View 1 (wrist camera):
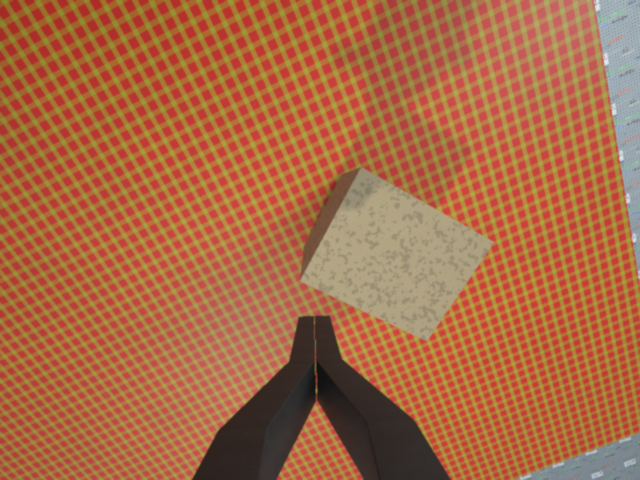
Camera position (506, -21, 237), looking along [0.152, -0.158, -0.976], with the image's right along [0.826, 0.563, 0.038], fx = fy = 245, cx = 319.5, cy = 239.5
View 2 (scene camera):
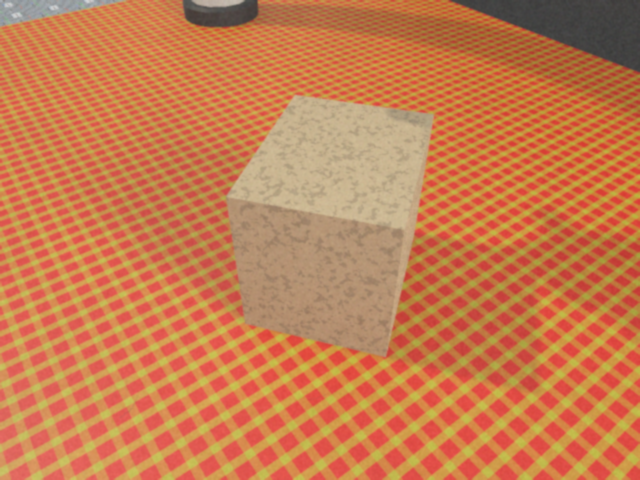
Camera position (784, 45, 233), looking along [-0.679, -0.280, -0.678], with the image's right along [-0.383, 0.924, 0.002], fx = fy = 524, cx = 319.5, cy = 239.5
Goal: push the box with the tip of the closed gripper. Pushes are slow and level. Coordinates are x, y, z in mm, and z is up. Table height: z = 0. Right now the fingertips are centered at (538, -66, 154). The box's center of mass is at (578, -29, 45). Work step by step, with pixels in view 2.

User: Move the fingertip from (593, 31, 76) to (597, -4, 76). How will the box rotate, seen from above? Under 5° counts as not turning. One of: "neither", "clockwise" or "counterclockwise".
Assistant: Center of mass: (338, 220)
Path: (451, 221) to (375, 207)
Looking along the push, its line passes 22 mm left of the center of mass.
Pushing on the left turns it clockwise.
Answer: clockwise
